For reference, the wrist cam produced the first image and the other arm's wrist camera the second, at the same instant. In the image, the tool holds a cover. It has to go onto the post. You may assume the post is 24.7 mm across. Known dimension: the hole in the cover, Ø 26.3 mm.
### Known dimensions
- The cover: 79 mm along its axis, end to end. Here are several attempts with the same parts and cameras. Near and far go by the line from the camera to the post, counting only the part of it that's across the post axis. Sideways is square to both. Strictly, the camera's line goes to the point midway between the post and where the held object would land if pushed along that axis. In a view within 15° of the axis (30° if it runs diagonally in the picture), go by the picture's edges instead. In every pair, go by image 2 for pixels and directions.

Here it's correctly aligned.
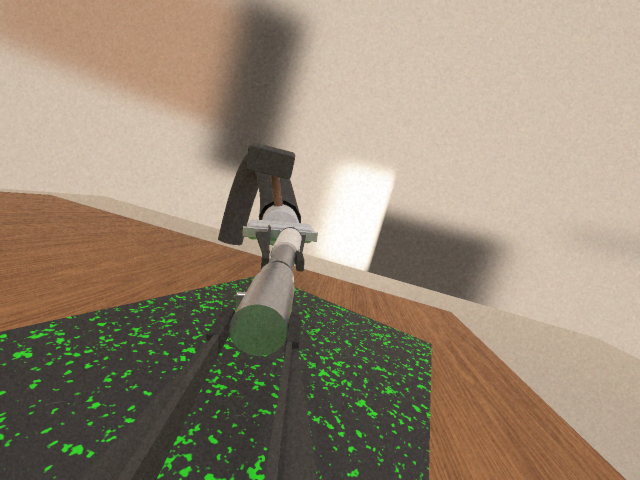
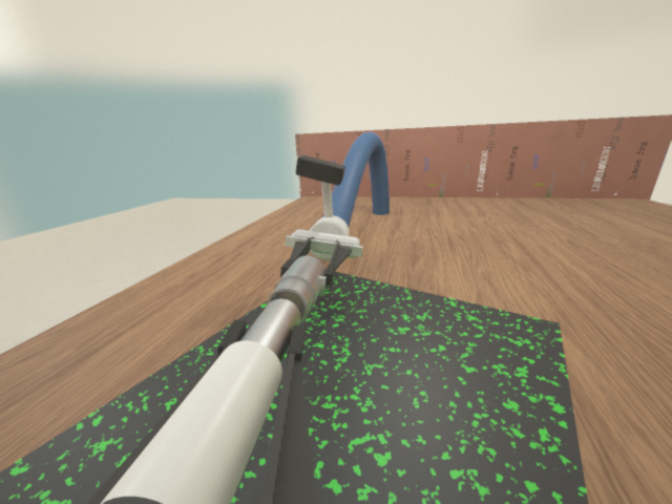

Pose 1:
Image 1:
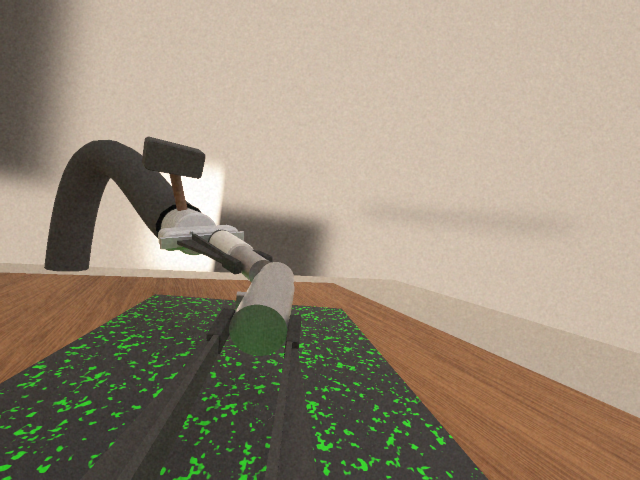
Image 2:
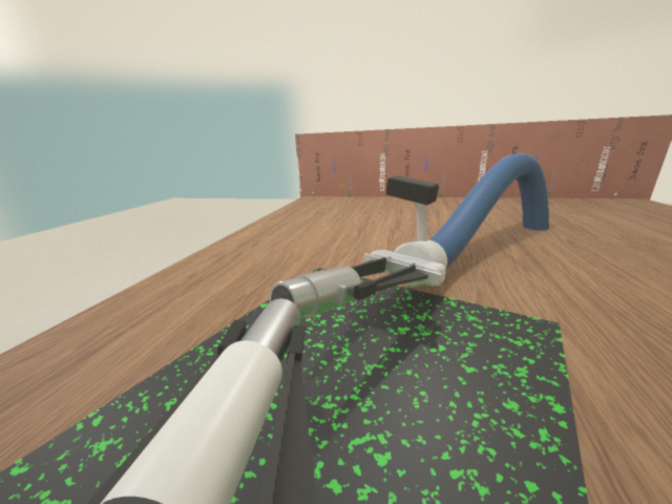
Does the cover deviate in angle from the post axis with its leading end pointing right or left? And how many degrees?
Left, 32°
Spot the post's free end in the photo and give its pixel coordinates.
(282, 315)
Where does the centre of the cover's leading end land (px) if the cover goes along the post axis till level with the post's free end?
(274, 314)

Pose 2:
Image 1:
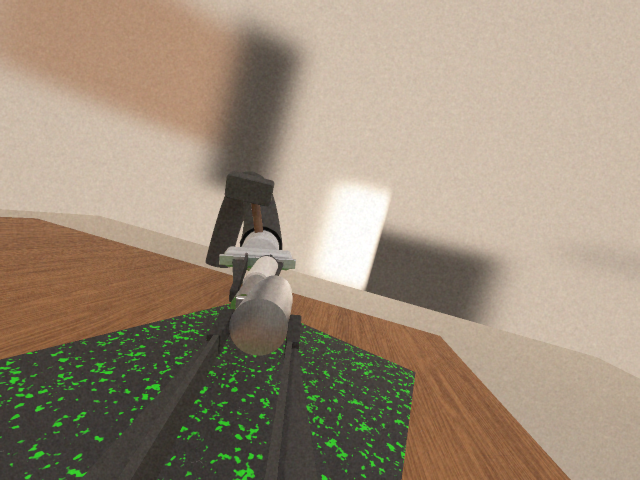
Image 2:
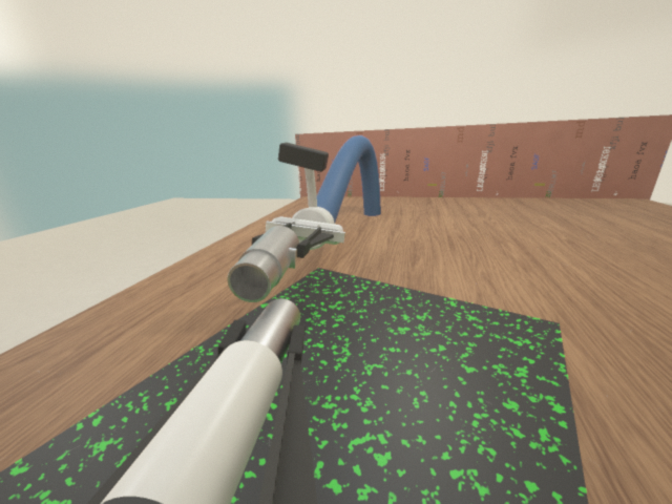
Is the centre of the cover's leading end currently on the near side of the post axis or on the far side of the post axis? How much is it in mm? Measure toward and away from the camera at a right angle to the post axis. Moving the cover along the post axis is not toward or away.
Near side, 2 mm
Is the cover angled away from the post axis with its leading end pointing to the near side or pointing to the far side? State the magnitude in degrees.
Far side, 6°
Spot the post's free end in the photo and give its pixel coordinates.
(282, 315)
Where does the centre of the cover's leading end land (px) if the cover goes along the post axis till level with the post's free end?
(246, 285)

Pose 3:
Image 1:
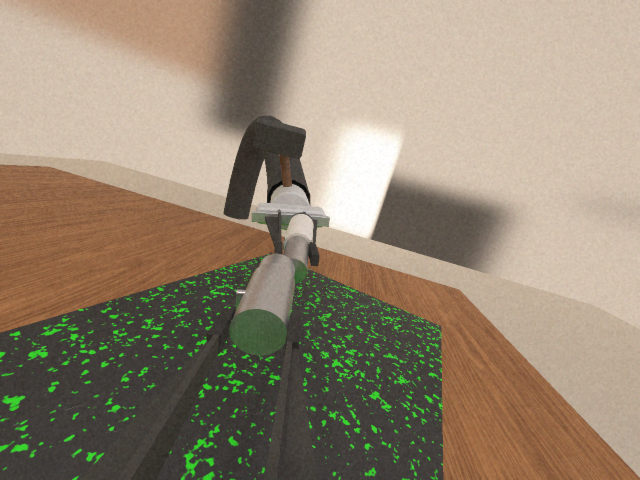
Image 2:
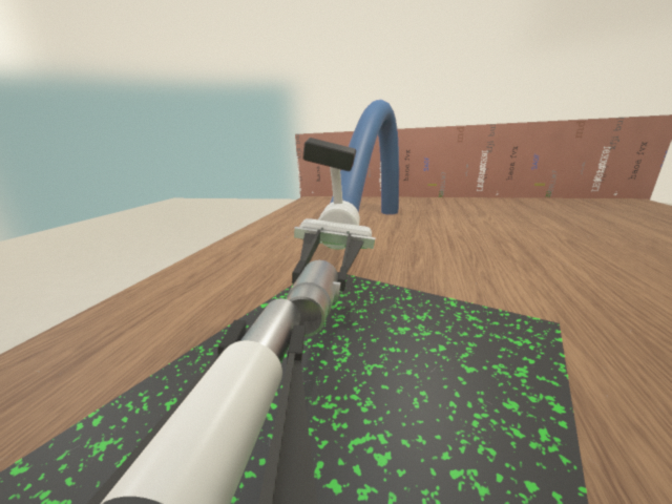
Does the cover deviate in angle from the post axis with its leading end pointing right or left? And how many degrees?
0°
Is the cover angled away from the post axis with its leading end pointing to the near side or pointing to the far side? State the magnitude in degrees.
0°
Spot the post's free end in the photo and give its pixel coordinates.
(282, 315)
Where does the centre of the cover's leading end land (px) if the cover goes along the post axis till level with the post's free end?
(302, 317)
